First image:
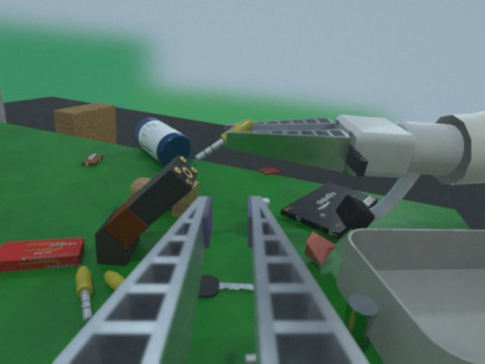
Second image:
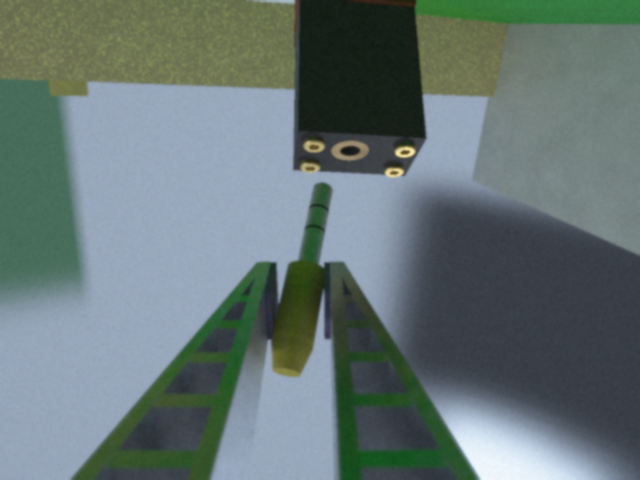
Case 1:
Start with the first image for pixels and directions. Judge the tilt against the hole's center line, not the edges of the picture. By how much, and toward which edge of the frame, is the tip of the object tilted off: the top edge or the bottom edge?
7.1° toward the top edge
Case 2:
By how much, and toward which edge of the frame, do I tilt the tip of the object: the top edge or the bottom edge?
7.1° toward the bottom edge
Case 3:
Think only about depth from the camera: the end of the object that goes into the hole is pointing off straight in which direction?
Toward the camera
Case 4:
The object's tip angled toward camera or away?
toward
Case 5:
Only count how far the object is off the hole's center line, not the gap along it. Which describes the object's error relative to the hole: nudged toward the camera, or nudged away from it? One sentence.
It's nudged away from the camera.
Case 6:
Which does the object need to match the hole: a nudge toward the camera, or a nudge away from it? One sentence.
It needs a nudge toward the camera.
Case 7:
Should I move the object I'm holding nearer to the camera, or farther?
I should move it nearer.
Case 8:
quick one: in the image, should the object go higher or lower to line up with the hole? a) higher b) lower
b
